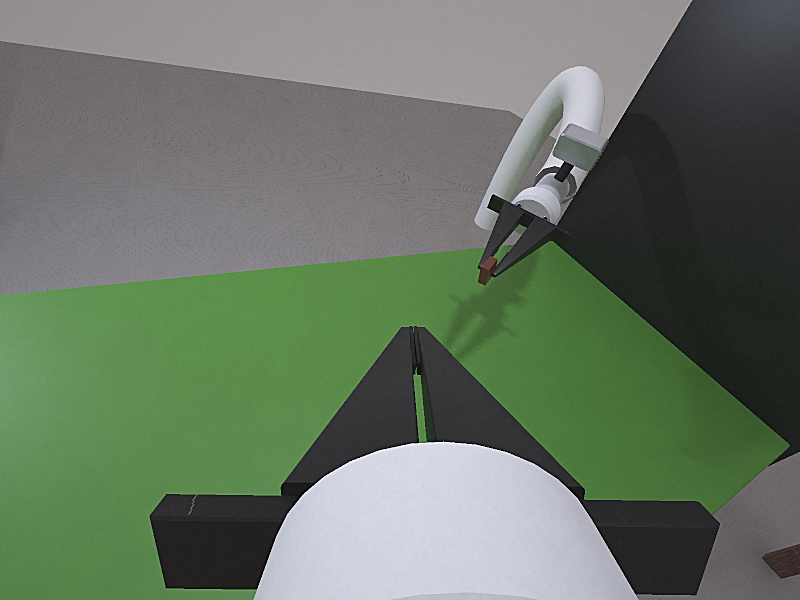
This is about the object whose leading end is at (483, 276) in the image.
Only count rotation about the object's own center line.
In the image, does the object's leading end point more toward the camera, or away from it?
Toward
